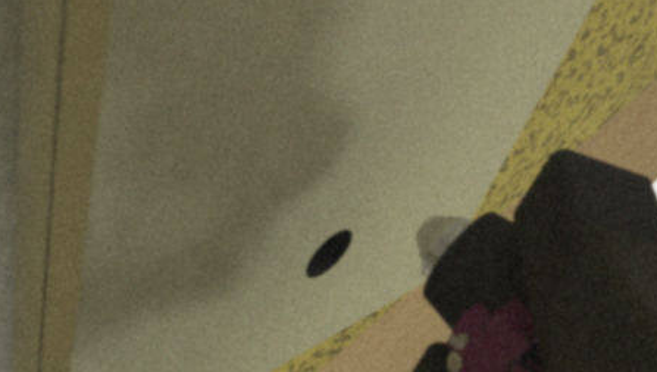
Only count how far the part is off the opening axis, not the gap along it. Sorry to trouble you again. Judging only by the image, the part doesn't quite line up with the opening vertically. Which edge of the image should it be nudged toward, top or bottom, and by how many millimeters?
Bottom, 9.7 mm
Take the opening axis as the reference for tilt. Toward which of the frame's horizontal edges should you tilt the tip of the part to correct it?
Toward the top edge
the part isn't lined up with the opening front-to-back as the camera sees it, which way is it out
forward, toward the camera
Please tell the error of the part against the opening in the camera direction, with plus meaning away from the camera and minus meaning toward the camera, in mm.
-8.5 mm
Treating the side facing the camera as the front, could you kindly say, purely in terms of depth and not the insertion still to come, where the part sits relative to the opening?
In front of it
